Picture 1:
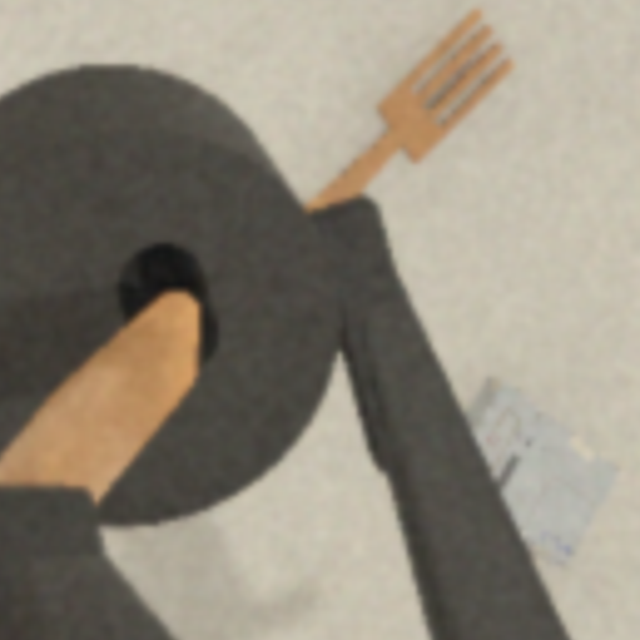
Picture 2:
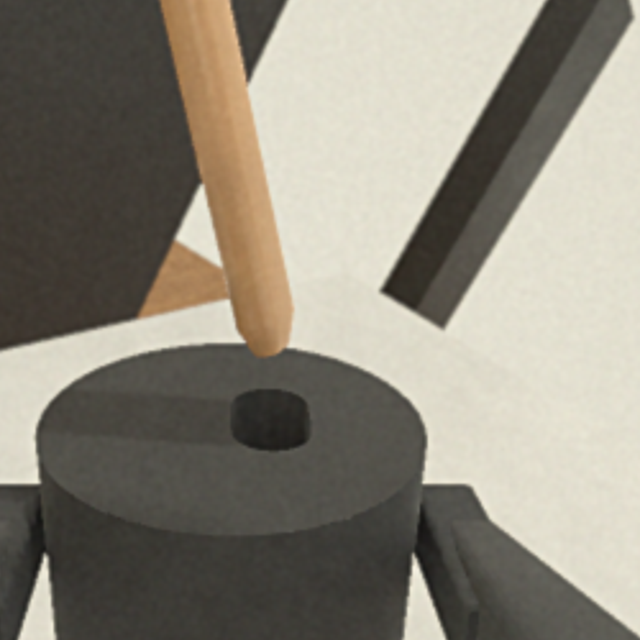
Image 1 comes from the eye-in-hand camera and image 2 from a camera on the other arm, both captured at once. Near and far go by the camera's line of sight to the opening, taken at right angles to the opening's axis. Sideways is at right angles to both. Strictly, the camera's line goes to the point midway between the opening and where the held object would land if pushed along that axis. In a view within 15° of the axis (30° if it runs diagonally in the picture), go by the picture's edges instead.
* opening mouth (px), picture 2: x=270, y=418
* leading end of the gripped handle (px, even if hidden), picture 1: x=179, y=338
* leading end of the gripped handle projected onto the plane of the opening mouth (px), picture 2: x=270, y=418
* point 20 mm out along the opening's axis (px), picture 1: x=190, y=368
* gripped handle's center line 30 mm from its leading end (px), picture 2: x=219, y=107
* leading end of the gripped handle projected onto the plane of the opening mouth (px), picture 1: x=168, y=310
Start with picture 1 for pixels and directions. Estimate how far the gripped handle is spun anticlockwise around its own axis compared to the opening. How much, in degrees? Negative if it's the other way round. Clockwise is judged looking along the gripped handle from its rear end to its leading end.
-19.1
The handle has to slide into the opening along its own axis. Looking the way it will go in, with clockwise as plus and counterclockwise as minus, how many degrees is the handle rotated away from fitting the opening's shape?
+19.1°
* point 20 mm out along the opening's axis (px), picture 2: x=275, y=275
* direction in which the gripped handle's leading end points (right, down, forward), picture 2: [0.23, 0.92, 0.30]
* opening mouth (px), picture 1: x=168, y=310
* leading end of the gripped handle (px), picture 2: x=272, y=349
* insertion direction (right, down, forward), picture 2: [0.00, 0.85, 0.53]
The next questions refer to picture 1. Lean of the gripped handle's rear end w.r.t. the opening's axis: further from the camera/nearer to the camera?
nearer
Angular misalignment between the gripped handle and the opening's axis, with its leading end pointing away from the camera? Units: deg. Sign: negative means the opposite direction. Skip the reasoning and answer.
15.1
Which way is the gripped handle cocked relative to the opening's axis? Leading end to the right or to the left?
right
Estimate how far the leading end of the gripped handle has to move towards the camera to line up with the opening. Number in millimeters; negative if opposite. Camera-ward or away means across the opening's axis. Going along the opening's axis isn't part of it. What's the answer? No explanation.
0.0
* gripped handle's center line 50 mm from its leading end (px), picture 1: x=92, y=428
